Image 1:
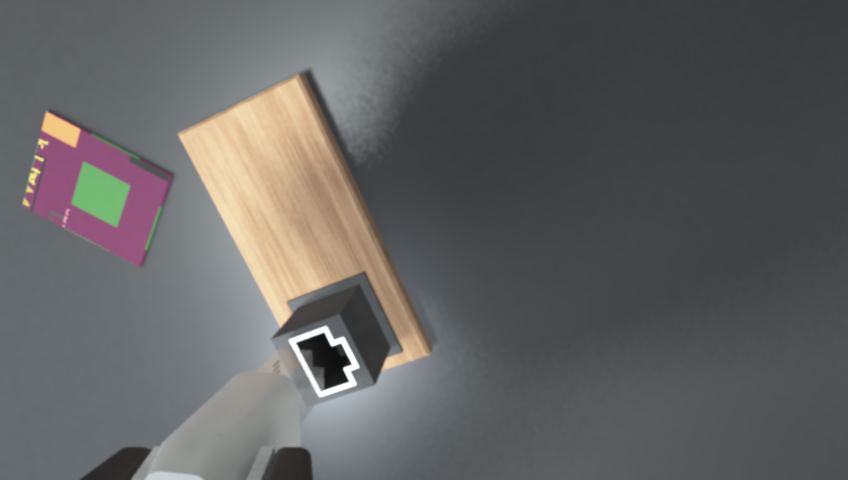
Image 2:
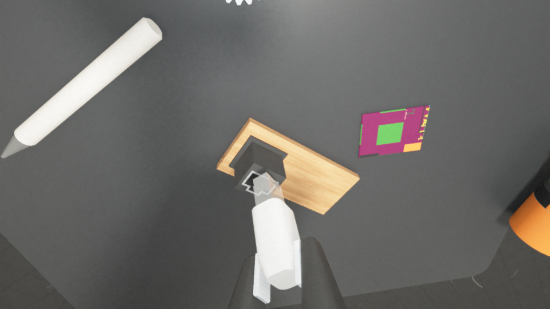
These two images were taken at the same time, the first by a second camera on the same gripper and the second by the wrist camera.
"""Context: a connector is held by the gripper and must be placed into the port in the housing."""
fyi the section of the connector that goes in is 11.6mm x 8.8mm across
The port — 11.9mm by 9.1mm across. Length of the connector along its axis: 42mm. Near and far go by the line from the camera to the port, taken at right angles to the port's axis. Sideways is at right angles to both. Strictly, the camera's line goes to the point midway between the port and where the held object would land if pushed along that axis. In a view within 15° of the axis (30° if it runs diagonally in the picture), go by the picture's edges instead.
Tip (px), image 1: [296, 377]
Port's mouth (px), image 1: [322, 362]
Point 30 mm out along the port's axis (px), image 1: [263, 459]
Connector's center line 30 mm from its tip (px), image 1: [225, 462]
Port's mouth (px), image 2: [260, 183]
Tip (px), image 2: [267, 182]
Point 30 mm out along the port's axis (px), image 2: [265, 239]
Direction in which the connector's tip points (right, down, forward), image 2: [-0.16, -0.66, 0.74]
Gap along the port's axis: 3.9 mm
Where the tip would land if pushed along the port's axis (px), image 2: [266, 176]
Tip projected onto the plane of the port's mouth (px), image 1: [303, 367]

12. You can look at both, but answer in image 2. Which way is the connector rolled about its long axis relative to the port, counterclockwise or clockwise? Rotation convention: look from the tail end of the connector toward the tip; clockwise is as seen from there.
Clockwise

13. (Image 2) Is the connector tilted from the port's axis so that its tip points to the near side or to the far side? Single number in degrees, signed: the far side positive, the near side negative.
-5

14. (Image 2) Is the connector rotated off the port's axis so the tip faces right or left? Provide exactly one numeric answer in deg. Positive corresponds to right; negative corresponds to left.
-3

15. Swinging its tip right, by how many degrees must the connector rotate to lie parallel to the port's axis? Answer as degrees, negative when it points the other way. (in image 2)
3

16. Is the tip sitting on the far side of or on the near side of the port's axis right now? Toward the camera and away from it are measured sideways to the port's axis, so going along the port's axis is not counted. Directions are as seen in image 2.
Near side

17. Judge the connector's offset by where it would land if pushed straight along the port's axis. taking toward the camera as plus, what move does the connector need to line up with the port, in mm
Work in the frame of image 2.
-3.2 mm

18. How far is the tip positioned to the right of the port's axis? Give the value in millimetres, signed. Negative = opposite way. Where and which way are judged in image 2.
2.9

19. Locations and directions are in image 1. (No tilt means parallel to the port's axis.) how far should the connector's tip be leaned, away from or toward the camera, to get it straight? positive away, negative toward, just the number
-5°

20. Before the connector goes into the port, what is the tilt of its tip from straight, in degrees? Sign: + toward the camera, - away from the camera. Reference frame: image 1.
-5°

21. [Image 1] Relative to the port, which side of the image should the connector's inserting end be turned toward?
Left

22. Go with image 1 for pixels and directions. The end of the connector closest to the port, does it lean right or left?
It leans right.
